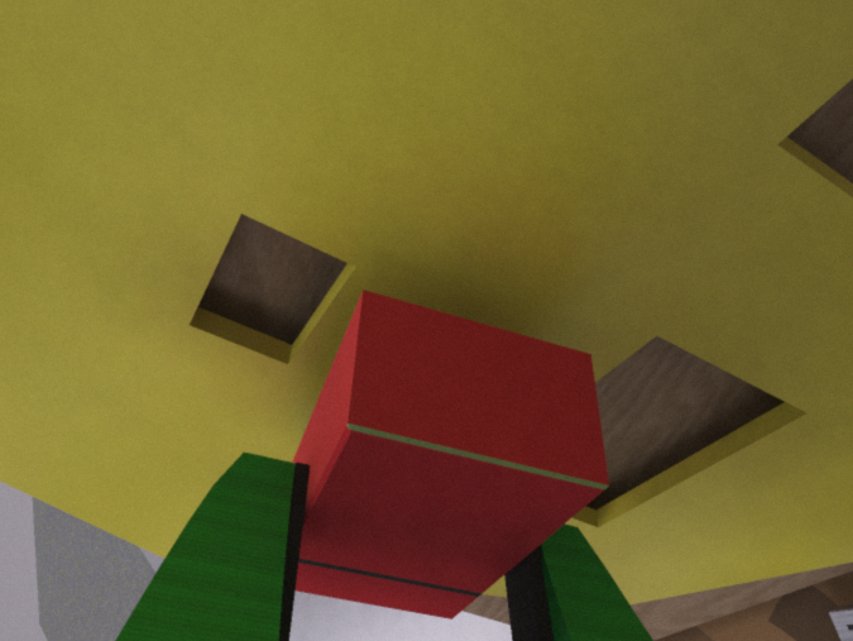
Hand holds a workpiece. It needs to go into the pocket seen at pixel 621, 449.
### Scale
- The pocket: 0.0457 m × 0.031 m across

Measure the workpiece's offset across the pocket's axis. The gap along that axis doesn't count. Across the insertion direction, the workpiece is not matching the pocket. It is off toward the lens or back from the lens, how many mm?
Toward the lens, 21.1 mm.
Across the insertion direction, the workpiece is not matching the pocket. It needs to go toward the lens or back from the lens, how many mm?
Back from the lens, 21.1 mm.
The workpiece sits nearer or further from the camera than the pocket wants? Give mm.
Nearer, 21.1 mm.
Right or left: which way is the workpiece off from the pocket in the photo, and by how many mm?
Left, 31.0 mm
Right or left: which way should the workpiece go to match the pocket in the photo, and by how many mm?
Right, 31.0 mm
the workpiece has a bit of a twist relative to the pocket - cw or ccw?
ccw
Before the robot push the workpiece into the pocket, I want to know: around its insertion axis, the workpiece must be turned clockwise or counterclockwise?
Clockwise
